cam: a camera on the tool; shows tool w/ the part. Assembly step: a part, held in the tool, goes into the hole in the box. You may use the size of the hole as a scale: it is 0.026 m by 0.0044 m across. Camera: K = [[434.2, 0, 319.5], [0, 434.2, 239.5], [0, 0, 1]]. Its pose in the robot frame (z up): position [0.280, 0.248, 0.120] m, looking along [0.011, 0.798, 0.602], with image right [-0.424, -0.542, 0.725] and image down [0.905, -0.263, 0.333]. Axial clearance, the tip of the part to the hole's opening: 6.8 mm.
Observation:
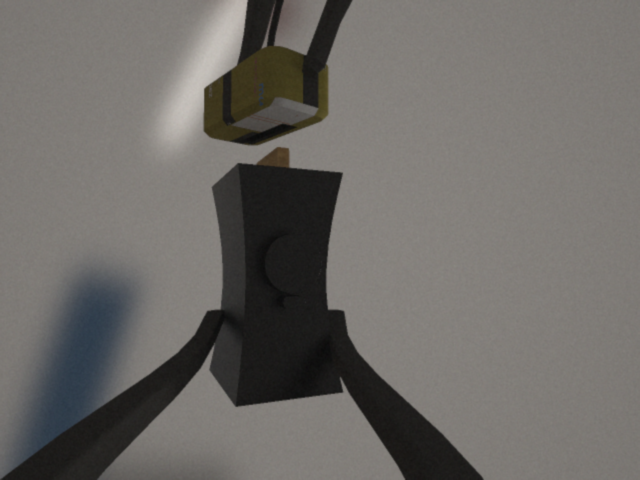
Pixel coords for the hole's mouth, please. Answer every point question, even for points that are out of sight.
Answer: (266, 134)
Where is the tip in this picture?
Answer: (271, 155)
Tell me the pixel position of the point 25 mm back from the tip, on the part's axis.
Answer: (271, 229)
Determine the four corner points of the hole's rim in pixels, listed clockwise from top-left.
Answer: (241, 141), (283, 124), (294, 127), (252, 143)
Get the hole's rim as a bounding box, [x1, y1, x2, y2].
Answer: [241, 124, 294, 143]
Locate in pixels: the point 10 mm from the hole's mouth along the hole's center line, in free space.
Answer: (266, 164)
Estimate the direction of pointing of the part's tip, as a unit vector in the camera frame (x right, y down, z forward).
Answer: [0.00, -1.00, 0.05]
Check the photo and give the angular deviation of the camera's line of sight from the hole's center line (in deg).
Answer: 73.8
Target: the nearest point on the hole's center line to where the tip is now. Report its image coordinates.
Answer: (266, 154)
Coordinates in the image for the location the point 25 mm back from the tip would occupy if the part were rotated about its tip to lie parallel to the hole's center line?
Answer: (271, 229)
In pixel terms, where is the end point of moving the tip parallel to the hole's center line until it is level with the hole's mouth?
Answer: (271, 136)
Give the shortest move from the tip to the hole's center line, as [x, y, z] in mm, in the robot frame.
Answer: [0.6, -0.3, -2.1]
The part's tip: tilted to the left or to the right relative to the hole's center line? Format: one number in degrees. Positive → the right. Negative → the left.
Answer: 0.0
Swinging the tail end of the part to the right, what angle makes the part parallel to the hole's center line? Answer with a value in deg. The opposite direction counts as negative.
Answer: 0.0
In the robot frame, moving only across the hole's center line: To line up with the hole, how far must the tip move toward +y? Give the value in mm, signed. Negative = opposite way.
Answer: -0.3
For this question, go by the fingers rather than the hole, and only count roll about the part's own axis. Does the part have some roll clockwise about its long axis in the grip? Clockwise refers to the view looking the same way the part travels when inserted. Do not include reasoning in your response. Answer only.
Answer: Yes
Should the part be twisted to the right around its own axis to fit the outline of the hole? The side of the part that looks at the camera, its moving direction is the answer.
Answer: Yes
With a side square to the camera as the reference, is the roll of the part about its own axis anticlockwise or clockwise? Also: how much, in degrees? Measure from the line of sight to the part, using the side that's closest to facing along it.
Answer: 17.1° clockwise
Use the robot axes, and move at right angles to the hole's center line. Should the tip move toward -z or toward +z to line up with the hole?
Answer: -z
